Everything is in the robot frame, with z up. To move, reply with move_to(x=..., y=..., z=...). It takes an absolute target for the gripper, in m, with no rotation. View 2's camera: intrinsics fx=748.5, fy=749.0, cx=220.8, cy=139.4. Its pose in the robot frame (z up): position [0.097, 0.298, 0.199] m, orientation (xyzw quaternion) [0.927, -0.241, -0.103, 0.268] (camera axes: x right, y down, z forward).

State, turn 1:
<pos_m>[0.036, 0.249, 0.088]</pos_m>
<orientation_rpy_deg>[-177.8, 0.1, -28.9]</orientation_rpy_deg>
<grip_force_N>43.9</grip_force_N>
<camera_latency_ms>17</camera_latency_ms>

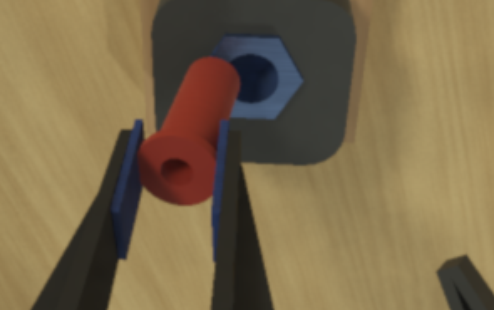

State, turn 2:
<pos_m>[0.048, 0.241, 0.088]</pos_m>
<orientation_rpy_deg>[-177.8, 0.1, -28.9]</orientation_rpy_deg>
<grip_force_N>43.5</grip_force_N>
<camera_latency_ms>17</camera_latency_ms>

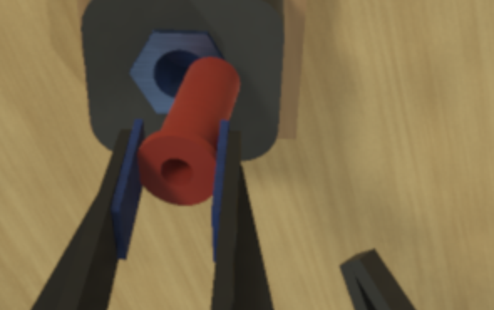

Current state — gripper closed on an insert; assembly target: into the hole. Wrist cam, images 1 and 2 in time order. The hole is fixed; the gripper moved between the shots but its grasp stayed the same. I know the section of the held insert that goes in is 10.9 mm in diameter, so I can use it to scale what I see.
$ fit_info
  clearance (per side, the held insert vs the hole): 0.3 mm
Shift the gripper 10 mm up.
move_to(x=0.048, y=0.241, z=0.098)
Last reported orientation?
[-177.8, 0.1, -28.9]
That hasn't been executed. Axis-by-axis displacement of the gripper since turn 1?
[0.012, -0.008, 0.000]
